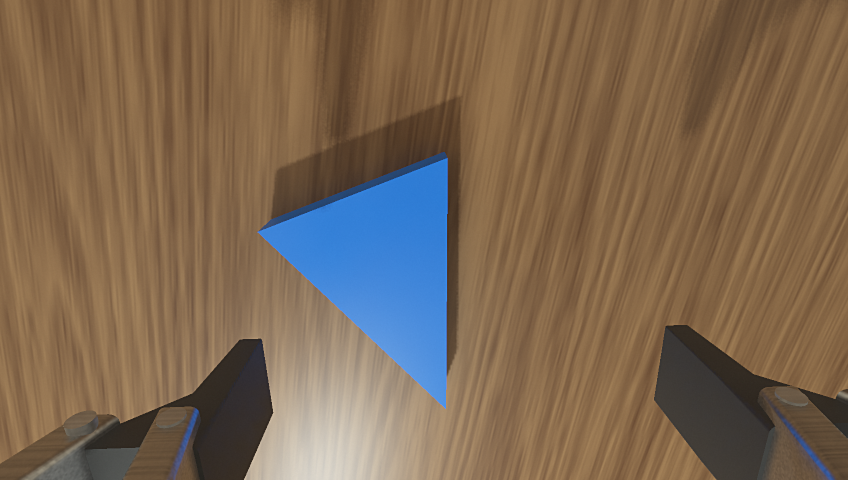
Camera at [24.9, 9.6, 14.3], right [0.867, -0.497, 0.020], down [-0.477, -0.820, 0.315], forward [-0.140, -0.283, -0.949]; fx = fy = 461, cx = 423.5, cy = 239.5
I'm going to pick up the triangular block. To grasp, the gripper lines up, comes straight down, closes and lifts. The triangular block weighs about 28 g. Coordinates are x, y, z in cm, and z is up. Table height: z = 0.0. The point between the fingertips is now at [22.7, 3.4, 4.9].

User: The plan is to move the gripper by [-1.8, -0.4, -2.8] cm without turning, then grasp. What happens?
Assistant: A finger catches its edge, and pushes it aside.

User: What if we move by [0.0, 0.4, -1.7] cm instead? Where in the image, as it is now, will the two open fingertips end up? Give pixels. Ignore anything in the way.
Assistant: [277, 327] and [622, 316]

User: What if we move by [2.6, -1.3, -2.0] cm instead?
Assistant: [394, 326] and [726, 315]

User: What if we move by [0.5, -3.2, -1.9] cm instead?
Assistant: [366, 411] and [682, 401]

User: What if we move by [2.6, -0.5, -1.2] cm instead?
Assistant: [377, 319] and [738, 307]
